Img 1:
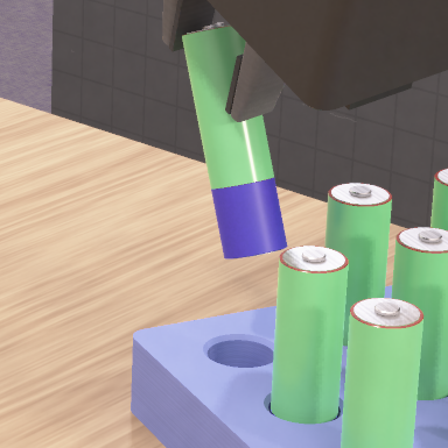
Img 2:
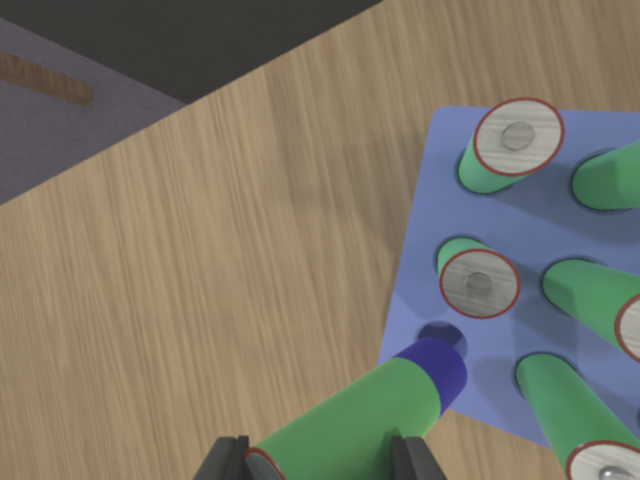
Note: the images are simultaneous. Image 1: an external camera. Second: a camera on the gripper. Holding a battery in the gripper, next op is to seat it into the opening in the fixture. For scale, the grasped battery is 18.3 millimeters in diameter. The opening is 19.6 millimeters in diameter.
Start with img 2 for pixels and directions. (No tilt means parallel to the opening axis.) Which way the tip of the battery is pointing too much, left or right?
It points too much to the right.
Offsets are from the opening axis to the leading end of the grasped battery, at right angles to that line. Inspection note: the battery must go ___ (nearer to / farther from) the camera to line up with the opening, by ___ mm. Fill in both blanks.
Farther from, 5 mm
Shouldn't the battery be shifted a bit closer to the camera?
No
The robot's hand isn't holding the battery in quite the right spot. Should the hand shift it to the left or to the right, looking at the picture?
It should shift it to the right.
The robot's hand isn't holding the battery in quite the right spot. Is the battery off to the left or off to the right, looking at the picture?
It's off to the left.
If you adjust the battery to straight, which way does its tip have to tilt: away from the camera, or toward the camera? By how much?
Toward the camera, 2 degrees
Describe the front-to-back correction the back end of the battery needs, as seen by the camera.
Leaning away from the camera
